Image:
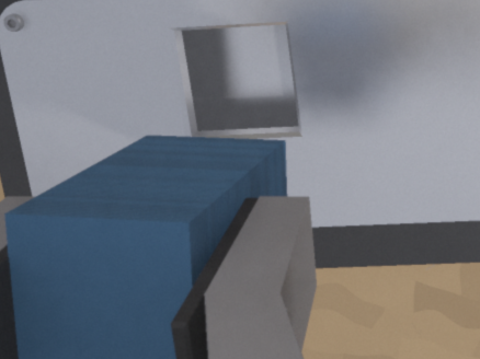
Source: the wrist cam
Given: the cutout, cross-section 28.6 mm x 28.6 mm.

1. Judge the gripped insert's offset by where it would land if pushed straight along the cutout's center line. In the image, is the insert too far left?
No
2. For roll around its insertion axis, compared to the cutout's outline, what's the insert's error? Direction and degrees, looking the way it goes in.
Clockwise 4°
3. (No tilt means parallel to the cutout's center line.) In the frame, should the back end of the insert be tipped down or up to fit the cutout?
down
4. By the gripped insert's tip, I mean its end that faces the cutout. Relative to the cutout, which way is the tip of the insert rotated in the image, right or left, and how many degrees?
Right, 3 degrees
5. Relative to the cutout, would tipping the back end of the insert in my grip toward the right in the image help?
Yes
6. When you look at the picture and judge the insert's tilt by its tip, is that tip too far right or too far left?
The tip is too far right.
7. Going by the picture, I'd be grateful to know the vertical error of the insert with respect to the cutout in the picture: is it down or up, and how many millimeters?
Down, 11.2 mm
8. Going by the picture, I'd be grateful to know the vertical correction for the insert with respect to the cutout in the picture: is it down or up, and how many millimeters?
Up, 11.2 mm
